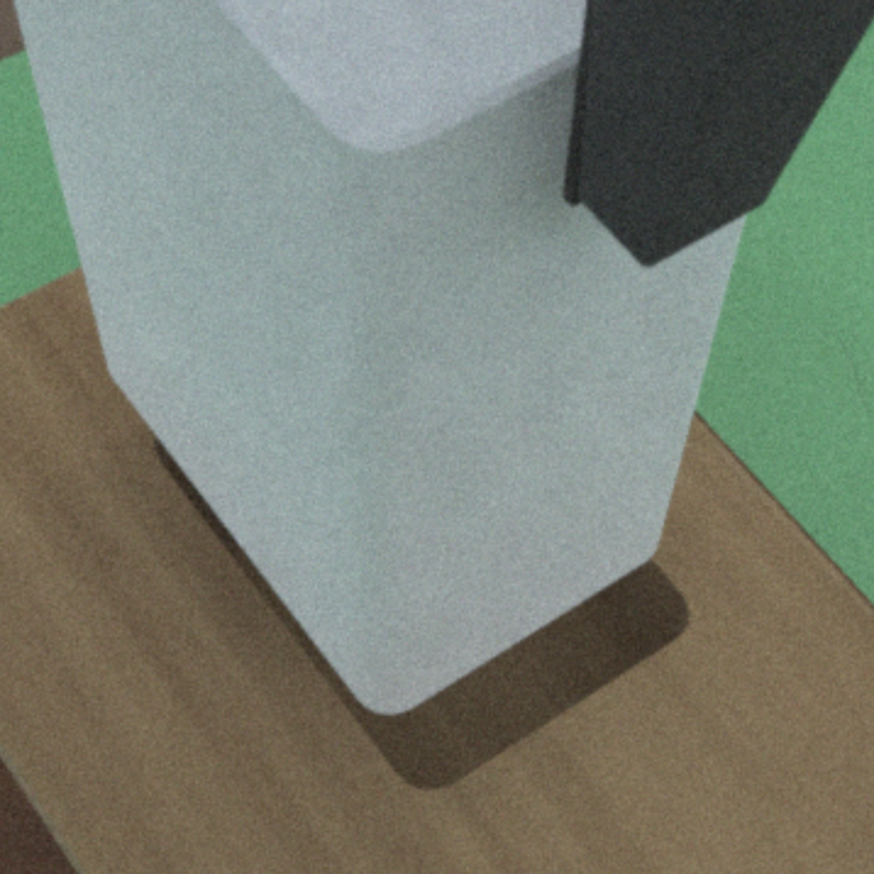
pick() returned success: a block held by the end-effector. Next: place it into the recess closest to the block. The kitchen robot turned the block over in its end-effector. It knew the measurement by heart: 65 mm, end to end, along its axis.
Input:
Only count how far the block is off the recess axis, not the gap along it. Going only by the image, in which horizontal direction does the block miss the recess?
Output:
Leftward

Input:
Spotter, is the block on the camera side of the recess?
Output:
No
